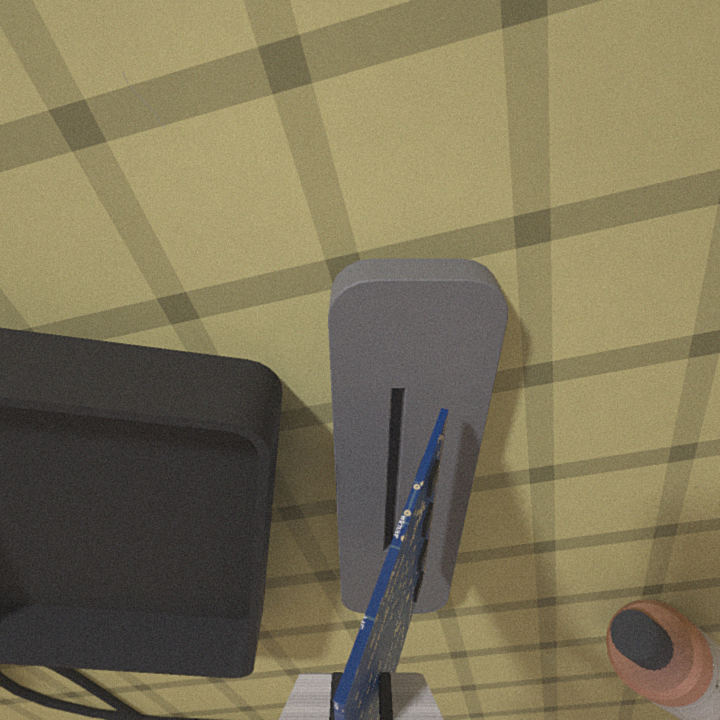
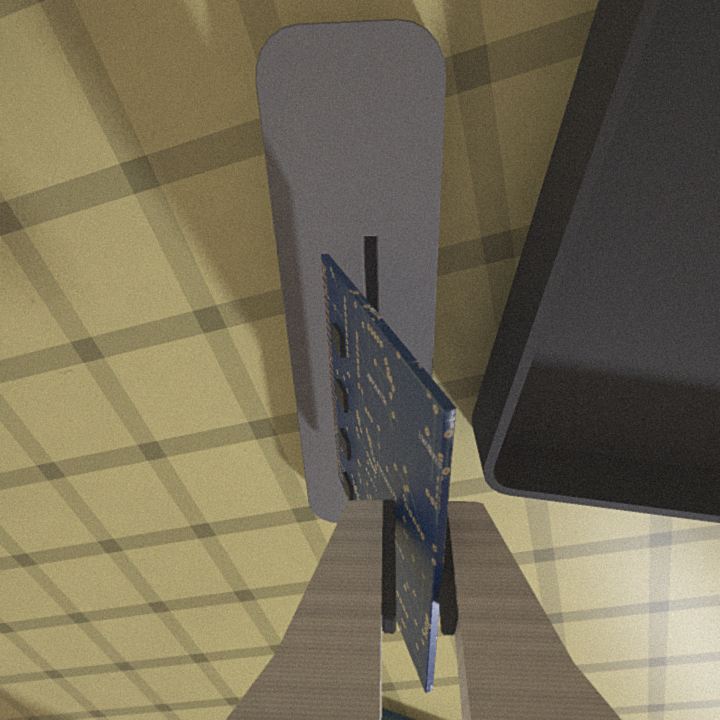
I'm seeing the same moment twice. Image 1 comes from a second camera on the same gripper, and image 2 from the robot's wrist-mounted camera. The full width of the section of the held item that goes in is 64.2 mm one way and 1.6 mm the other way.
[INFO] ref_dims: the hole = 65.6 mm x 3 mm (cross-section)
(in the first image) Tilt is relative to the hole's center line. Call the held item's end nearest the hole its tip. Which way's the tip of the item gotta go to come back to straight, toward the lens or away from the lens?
Toward
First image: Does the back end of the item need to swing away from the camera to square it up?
Yes
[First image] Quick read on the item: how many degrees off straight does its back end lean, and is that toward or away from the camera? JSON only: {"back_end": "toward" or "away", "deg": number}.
{"back_end": "toward", "deg": 3}
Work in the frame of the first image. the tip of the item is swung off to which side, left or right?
right
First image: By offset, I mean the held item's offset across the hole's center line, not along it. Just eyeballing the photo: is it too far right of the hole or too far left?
It's too far right.
